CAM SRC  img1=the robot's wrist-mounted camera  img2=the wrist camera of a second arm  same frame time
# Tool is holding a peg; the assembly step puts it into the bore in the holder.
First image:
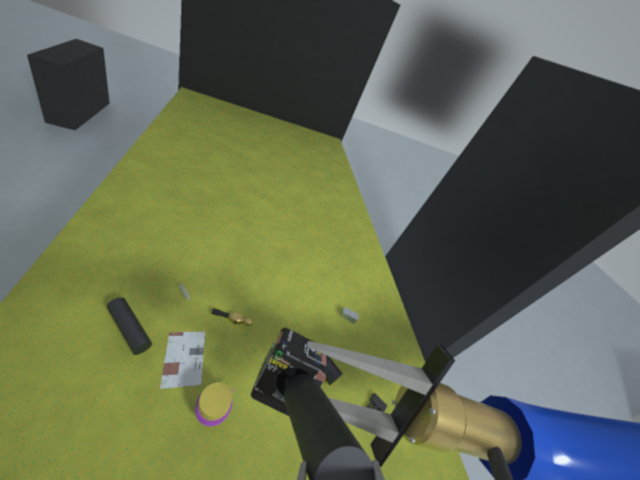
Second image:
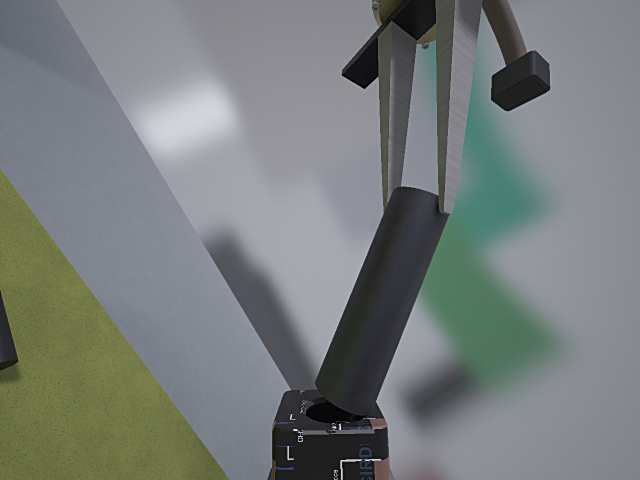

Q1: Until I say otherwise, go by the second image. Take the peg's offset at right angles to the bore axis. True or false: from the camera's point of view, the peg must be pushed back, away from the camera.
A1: True
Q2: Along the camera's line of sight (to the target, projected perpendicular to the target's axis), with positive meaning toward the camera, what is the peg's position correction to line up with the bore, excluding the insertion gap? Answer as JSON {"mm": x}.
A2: {"mm": -6.5}
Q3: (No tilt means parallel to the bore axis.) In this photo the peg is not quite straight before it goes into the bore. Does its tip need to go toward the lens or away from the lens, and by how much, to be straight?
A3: Toward the lens, 5°
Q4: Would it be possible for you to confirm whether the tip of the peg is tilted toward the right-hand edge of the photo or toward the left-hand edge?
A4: It is tilted toward the left-hand edge.
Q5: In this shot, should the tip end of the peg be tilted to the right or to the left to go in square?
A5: It should be tilted to the right.
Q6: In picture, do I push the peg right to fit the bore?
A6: No
